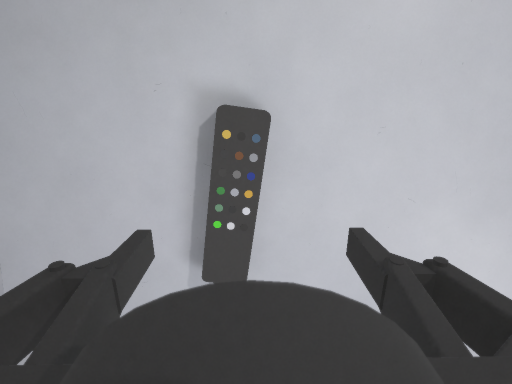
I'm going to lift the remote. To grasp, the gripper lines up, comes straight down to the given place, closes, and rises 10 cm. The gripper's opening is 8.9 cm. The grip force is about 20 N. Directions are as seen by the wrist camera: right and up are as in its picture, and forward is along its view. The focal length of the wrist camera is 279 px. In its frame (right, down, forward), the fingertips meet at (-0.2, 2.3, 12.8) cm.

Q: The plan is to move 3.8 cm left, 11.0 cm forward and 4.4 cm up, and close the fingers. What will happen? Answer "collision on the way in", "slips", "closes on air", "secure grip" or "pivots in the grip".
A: collision on the way in

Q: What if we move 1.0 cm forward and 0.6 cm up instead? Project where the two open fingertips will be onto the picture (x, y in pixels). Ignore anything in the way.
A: (160, 227) and (340, 225)
